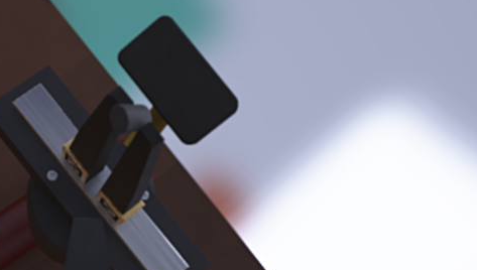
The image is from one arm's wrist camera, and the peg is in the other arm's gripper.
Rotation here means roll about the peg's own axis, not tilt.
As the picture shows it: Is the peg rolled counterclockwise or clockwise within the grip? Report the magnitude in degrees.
28° clockwise
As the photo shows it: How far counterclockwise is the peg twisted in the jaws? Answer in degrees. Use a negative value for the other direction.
-28
